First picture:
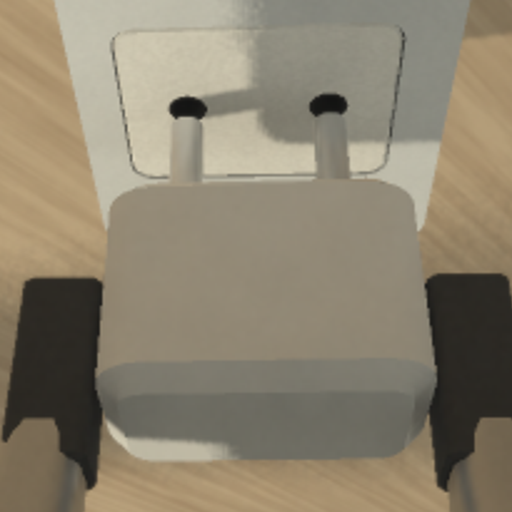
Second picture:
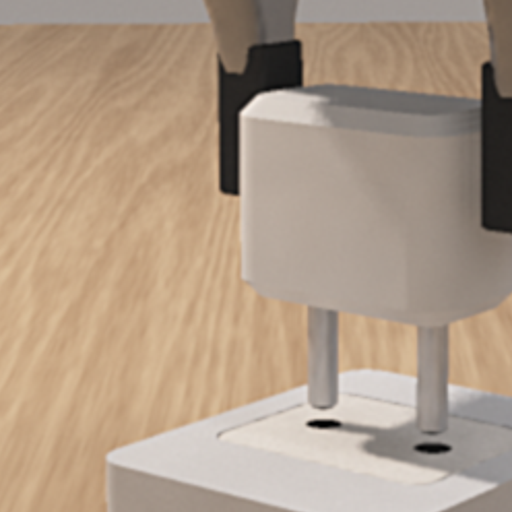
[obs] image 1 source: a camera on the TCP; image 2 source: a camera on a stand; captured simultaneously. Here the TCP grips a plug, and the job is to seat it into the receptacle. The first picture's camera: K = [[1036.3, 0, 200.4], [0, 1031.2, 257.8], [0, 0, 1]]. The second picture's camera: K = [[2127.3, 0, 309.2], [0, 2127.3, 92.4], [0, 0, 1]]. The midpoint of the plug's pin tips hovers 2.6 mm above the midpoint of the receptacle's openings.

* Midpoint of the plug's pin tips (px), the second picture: (376, 418)
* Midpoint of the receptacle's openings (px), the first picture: (257, 107)
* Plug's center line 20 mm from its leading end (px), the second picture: (377, 277)
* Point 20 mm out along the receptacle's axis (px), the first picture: (259, 226)
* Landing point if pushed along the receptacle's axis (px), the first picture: (257, 108)
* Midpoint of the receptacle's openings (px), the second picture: (377, 435)
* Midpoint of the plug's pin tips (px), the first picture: (258, 122)
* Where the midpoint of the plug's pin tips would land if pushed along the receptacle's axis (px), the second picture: (376, 436)
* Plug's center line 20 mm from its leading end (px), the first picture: (261, 243)
